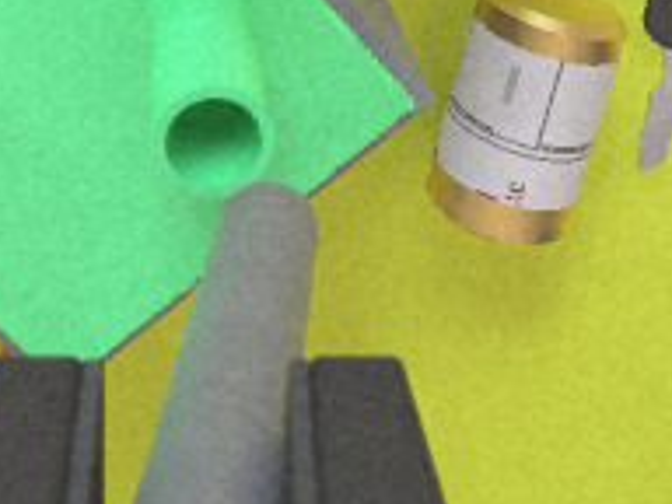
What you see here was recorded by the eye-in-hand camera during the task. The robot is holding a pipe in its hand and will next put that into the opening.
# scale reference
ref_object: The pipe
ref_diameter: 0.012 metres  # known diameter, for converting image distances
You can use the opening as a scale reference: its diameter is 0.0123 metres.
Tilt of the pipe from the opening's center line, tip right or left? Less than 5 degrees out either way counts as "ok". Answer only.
right
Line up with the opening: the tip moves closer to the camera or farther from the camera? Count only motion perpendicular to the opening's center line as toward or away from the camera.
closer
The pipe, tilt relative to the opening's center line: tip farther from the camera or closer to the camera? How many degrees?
7 degrees farther
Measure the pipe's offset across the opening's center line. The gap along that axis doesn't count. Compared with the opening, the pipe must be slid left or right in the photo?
Left
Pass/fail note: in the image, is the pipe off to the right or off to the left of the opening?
Off to the right
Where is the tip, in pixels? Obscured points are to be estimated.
(267, 230)
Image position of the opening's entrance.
(213, 142)
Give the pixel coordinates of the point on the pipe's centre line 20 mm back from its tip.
(249, 318)
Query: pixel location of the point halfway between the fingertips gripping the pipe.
(193, 459)
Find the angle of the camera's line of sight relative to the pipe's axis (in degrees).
26
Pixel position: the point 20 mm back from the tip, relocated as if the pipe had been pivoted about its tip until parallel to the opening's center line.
(284, 336)
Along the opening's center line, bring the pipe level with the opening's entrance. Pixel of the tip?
(257, 168)
